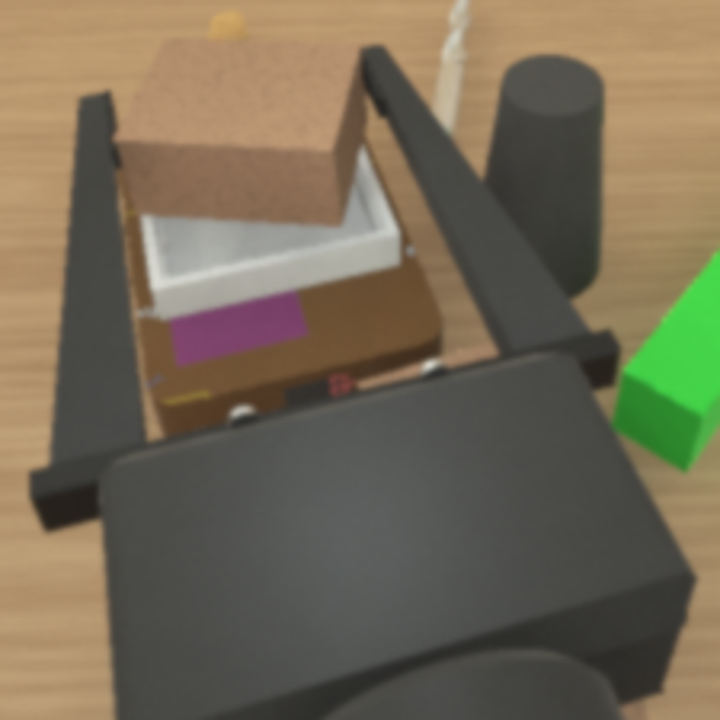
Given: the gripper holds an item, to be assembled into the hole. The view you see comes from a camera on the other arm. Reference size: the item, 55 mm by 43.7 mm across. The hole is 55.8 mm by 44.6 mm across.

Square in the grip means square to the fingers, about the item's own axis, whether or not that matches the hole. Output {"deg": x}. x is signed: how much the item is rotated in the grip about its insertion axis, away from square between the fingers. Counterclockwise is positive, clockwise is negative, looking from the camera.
{"deg": -24}

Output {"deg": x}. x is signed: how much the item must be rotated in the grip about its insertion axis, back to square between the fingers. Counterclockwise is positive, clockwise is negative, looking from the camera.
{"deg": 24}

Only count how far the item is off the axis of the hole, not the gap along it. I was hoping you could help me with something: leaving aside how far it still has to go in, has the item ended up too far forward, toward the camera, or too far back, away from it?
back

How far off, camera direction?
2.5 mm too far from the camera.

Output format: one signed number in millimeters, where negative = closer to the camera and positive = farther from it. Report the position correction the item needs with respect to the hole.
-2.5

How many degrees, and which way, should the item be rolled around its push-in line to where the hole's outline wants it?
24° counterclockwise.

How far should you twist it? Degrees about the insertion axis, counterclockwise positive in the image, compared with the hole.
+24

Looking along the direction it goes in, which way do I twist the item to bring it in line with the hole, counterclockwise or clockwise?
Twist it 24° counterclockwise.
